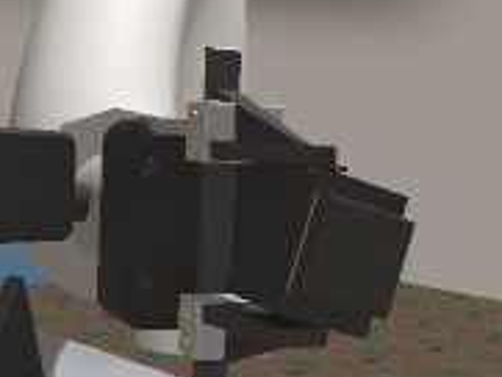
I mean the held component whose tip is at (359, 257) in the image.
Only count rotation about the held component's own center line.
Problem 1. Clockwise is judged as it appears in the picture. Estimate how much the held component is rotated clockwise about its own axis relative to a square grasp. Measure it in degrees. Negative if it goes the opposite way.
15
